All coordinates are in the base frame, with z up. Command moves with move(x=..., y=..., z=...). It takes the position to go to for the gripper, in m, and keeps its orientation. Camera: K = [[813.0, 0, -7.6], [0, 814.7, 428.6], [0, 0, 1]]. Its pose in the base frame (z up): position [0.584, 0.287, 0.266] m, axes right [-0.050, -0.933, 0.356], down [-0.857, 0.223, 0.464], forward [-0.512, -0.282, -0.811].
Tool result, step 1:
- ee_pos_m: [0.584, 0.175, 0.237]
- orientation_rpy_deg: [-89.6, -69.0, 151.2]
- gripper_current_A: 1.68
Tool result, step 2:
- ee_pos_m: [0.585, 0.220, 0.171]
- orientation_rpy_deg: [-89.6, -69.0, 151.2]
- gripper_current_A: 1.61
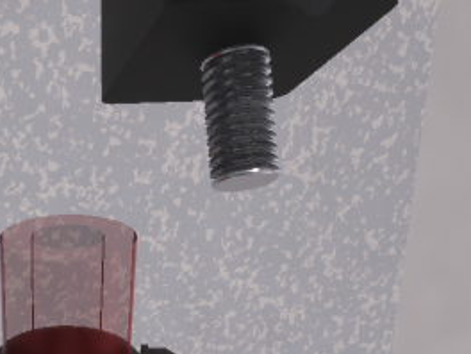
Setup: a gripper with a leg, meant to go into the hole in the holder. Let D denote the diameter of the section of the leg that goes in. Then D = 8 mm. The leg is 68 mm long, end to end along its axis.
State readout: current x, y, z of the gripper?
[0.585, 0.220, 0.171]
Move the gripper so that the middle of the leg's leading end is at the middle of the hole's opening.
move(x=0.581, y=0.241, z=0.167)
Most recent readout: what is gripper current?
1.61 A
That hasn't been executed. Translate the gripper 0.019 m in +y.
move(x=0.585, y=0.239, z=0.171)
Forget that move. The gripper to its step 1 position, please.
move(x=0.584, y=0.175, z=0.237)
